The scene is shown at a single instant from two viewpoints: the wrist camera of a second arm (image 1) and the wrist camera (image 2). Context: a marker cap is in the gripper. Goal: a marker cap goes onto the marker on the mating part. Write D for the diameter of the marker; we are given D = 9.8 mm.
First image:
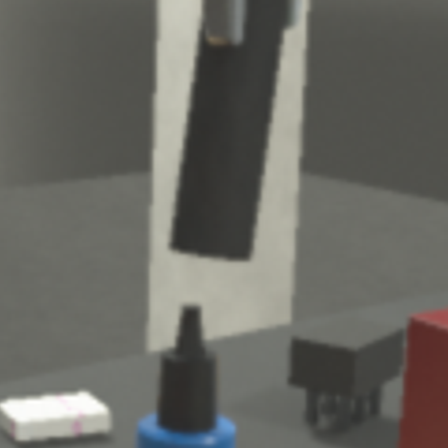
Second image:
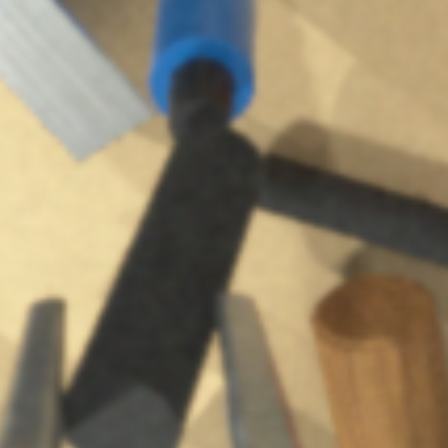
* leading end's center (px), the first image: [209, 255]
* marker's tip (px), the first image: [191, 305]
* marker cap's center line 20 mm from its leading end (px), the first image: [228, 124]
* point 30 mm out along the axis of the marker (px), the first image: [198, 113]
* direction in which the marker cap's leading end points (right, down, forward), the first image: [-0.14, 0.97, 0.17]
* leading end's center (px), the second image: [217, 165]
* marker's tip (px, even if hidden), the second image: [197, 156]
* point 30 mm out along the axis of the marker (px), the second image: [189, 289]
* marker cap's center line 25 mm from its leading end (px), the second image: [176, 274]
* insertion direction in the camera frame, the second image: [0.07, -0.54, 0.84]
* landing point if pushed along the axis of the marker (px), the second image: [218, 129]
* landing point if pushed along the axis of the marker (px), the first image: [207, 313]

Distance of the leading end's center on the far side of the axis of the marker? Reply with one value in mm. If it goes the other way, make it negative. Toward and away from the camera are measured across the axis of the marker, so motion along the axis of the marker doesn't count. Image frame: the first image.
-4.4

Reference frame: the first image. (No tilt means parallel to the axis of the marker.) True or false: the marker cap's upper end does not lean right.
false

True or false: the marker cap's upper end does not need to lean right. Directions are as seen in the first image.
true

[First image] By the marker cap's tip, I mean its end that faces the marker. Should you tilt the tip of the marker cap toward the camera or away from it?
away

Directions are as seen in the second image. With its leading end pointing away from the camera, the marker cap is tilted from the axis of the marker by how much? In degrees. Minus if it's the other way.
+1

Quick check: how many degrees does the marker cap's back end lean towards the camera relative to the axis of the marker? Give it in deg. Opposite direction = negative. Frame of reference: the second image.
+1
